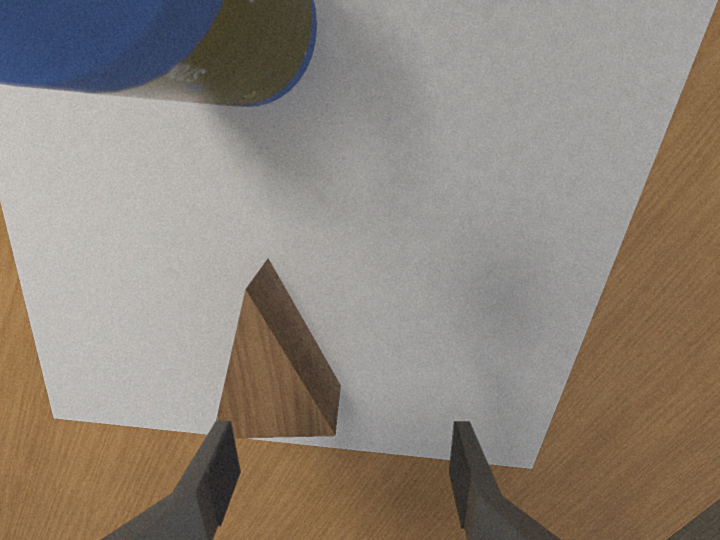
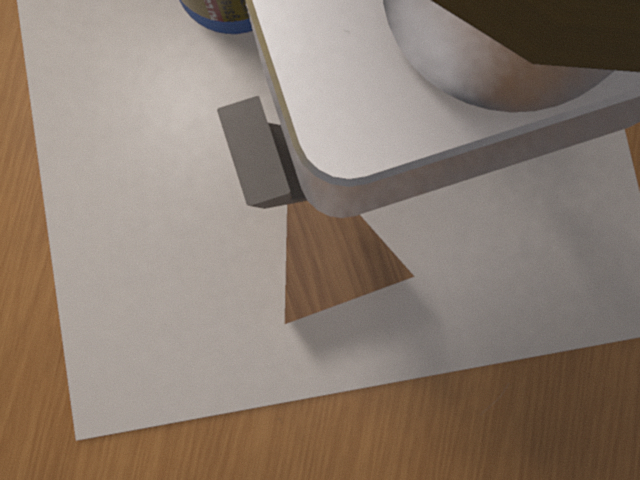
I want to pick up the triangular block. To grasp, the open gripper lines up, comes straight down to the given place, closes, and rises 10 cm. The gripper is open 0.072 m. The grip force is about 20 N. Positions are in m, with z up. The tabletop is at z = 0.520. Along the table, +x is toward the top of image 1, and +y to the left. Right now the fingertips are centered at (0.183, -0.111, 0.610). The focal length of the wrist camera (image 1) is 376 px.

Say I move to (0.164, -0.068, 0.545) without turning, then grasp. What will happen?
It's held firmly, and lifts cleanly.

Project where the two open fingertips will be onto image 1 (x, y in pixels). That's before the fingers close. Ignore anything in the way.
(198, 372) and (337, 372)

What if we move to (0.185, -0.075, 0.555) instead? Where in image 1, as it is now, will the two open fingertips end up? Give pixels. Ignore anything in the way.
(198, 347) and (350, 346)

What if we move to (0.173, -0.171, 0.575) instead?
(403, 401) and (573, 401)
